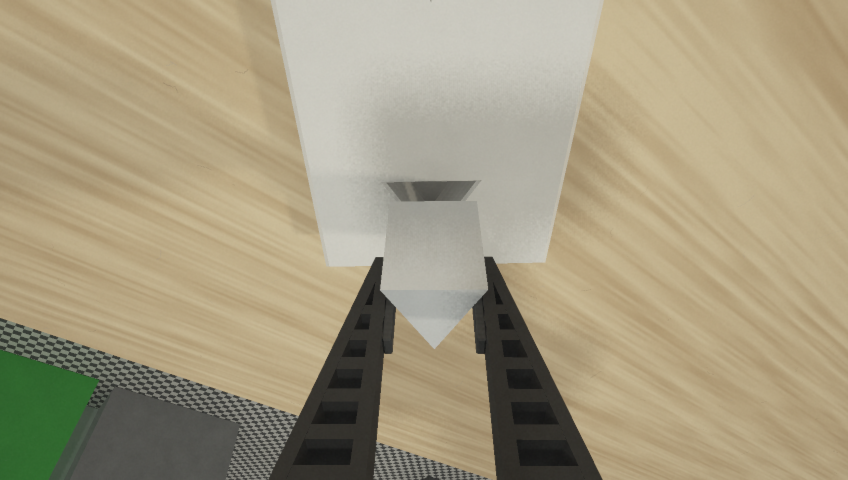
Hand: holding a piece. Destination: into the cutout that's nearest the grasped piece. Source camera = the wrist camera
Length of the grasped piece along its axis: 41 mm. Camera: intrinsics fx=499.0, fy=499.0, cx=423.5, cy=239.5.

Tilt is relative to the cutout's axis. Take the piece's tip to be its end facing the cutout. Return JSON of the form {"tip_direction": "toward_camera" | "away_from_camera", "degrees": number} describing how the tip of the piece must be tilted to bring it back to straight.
{"tip_direction": "toward_camera", "degrees": 4}
